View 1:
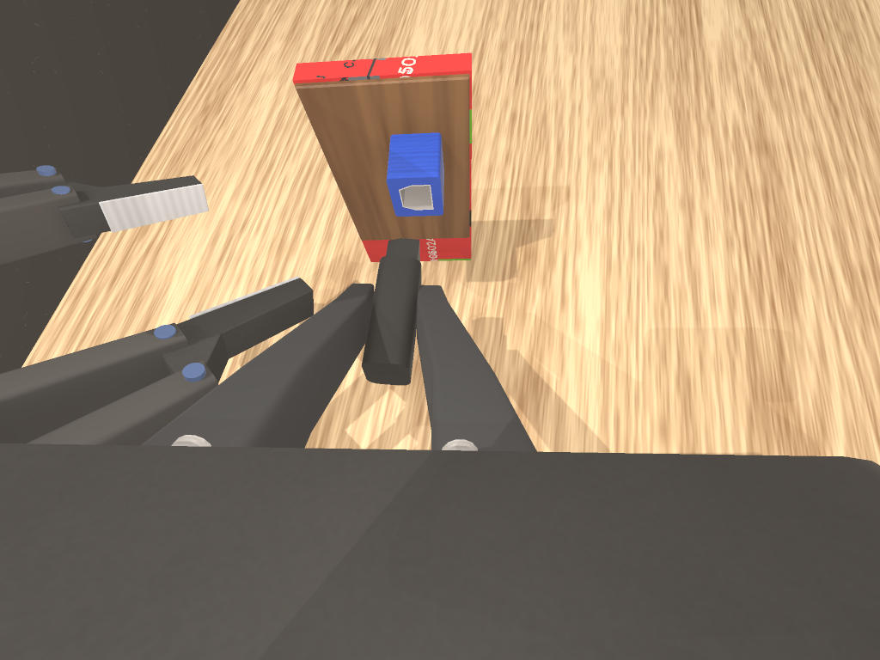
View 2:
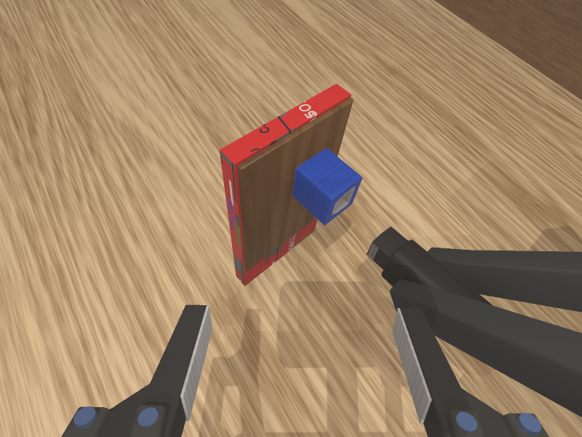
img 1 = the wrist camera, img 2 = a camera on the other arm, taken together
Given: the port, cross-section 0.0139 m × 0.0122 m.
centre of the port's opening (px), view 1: (416, 198)
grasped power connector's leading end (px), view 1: (404, 249)
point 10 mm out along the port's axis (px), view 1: (415, 217)
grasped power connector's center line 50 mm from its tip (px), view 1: (387, 368)
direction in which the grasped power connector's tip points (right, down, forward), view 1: [0.07, -0.88, 0.46]
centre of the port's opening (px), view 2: (342, 202)
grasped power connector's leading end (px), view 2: (377, 241)
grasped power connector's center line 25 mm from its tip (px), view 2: (422, 280)
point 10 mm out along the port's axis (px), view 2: (358, 215)
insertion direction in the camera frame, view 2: [-0.67, -0.65, 0.35]
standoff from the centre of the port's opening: 25.0 mm
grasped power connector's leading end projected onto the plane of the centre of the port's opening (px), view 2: (337, 206)
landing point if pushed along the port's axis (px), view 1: (408, 198)

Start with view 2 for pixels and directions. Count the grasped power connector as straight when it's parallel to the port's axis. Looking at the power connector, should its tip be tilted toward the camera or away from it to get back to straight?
toward

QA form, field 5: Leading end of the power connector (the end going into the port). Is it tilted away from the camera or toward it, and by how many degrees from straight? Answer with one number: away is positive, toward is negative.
5.9°

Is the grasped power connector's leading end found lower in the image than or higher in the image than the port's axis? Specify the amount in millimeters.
lower, 3.0 mm
